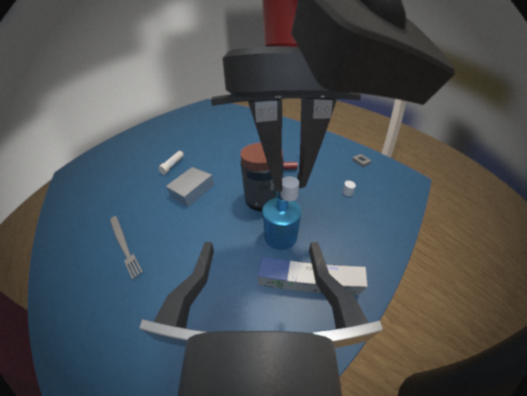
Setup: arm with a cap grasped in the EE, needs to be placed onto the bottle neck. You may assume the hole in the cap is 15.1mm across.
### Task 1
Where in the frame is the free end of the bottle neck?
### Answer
(282, 196)

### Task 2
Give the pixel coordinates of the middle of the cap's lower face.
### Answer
(289, 195)

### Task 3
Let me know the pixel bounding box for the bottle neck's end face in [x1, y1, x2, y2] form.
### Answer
[276, 192, 288, 200]

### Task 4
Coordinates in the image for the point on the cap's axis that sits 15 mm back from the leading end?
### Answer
(289, 184)

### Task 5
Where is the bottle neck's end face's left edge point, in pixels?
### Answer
(276, 196)

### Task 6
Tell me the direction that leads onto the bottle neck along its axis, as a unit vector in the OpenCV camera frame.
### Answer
[0.04, 0.74, 0.67]

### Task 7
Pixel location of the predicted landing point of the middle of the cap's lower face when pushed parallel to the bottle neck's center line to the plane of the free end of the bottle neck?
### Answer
(289, 195)

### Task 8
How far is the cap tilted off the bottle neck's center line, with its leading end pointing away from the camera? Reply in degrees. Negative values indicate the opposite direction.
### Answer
1
